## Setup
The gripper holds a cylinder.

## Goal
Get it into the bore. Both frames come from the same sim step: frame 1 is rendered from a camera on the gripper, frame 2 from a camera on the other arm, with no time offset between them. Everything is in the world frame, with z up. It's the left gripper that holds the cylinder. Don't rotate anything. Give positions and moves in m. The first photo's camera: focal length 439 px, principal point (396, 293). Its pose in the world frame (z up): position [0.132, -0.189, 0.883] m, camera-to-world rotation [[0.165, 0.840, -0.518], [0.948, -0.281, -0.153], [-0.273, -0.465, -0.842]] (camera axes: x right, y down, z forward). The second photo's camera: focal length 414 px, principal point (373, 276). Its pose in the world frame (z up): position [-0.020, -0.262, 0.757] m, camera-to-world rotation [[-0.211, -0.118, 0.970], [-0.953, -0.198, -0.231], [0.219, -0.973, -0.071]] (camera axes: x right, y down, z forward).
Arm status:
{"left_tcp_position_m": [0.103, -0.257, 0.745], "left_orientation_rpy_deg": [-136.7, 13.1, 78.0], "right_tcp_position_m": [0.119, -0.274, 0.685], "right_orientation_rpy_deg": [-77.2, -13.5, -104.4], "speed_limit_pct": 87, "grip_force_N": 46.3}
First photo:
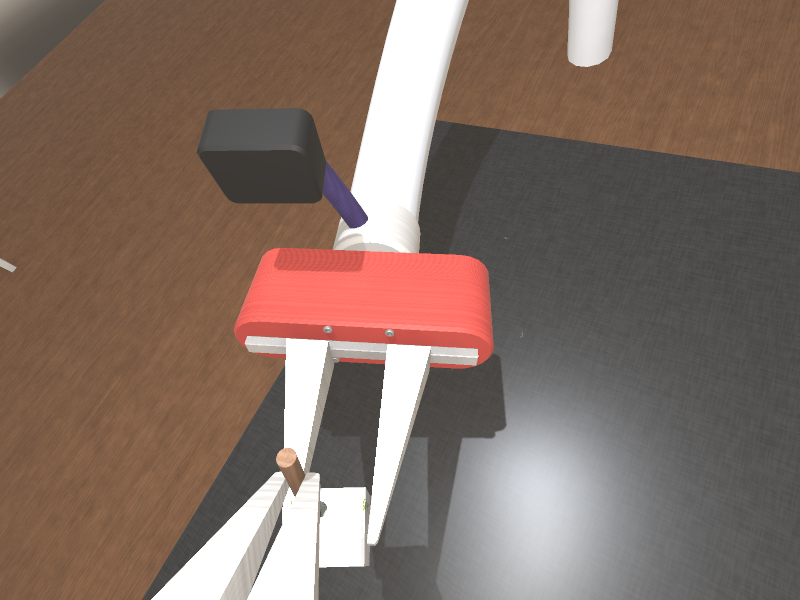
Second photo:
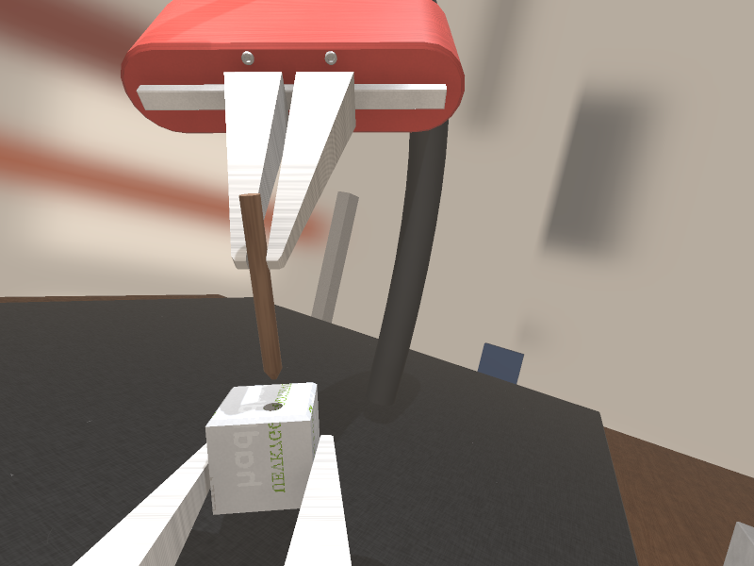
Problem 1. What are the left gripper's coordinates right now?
[0.103, -0.257, 0.745]
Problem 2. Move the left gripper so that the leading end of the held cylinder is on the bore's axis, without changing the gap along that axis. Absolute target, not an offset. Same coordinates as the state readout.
[0.100, -0.256, 0.745]
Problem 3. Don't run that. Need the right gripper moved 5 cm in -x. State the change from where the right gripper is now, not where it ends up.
[-0.050, 0.000, 0.000]
